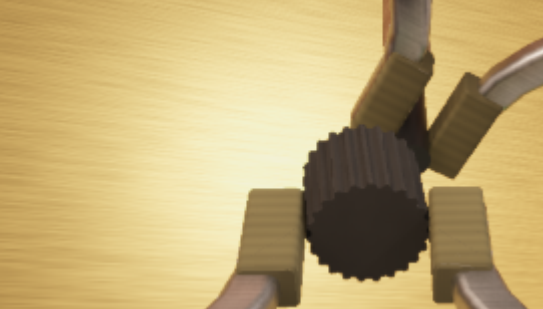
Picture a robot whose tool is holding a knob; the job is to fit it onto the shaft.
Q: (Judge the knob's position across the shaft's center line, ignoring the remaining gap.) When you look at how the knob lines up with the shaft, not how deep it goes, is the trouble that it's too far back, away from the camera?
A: No
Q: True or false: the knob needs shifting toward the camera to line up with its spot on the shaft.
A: False
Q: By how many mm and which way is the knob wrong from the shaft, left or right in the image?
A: 10.2 mm left
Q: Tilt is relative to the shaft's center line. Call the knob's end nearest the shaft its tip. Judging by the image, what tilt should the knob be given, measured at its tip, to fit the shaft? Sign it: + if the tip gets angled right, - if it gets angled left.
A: 5.3°
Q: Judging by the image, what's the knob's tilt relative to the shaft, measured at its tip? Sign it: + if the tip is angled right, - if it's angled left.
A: -5.3°
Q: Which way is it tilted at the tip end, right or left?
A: left
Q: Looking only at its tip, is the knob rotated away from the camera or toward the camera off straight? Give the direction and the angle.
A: Toward the camera, 6.0°
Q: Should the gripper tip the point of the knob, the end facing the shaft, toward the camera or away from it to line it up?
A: Away from it
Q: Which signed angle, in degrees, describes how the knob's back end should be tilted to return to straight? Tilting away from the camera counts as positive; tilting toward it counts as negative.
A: -6.0°
